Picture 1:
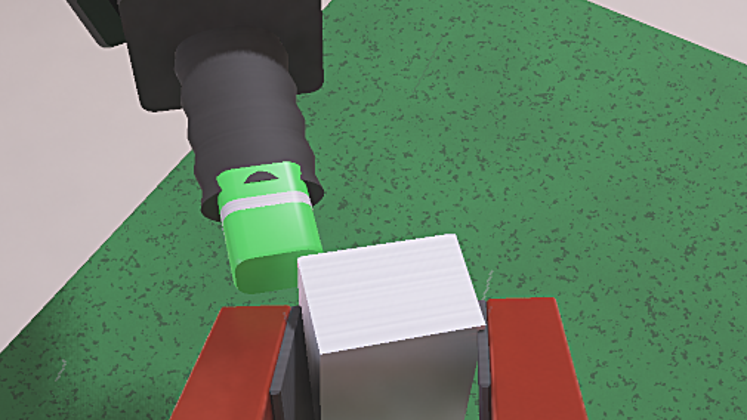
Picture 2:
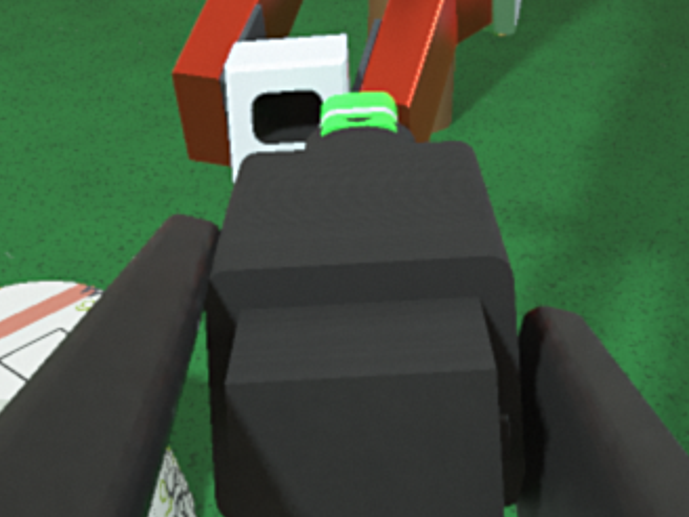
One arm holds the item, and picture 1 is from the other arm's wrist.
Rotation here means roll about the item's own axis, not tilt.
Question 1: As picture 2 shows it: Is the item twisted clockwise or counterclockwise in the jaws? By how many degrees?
counterclockwise, 17 deg
